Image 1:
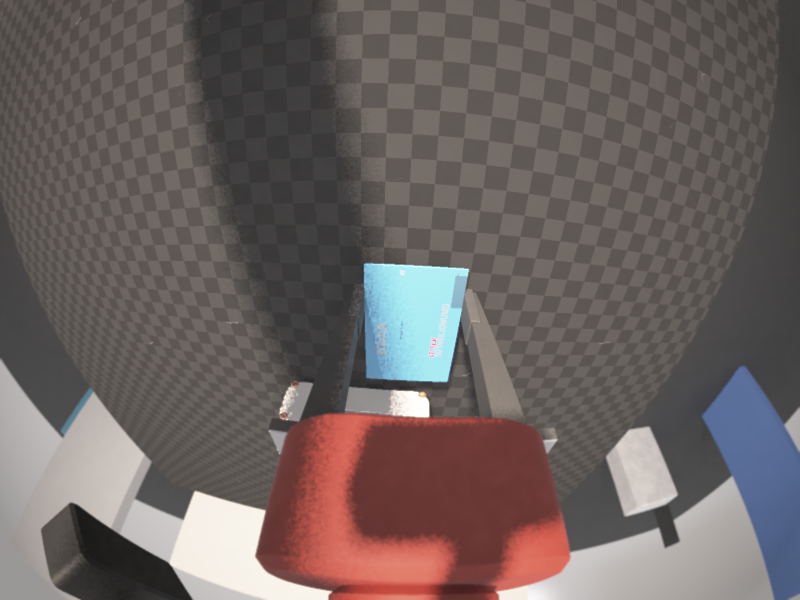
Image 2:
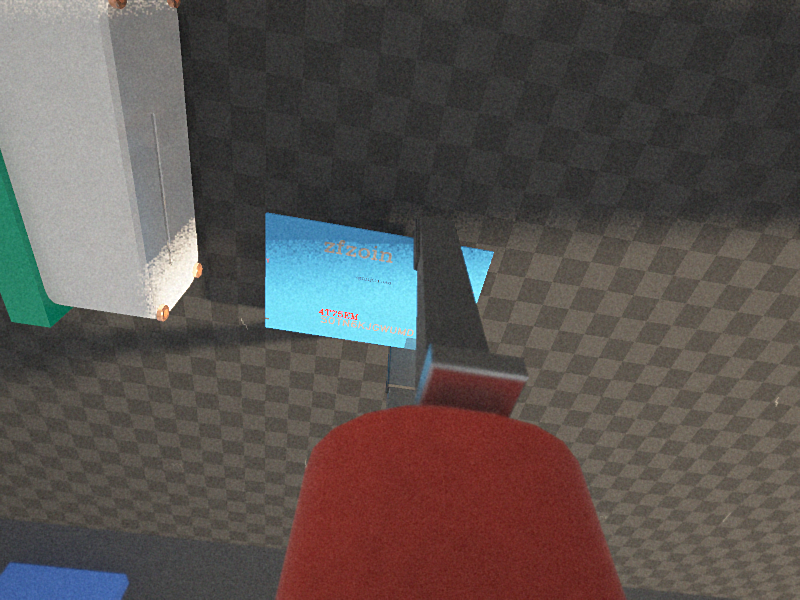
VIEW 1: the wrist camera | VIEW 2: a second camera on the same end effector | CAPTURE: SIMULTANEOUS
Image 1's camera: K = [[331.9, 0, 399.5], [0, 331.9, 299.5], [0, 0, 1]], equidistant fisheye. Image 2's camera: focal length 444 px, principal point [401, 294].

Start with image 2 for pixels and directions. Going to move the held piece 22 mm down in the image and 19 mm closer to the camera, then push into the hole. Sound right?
Not yet. That move goes the wrong way. Move the held piece 22 mm up in the image and 19 mm closer to the camera. Then slide it straight in.
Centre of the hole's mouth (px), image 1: [365, 412]
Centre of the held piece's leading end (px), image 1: [407, 379]
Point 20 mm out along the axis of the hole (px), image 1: [364, 396]
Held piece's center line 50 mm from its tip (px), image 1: [412, 321]
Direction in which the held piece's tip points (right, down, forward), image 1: [-0.04, 0.82, 0.57]
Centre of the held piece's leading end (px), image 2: [265, 274]
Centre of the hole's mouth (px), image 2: [163, 196]
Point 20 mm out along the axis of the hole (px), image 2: [221, 206]
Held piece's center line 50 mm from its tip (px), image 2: [389, 294]
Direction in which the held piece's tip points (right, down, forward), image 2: [-0.98, -0.16, -0.08]
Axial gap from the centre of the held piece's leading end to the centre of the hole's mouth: 34 mm
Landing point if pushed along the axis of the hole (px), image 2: [177, 260]
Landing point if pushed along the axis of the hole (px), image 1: [404, 410]
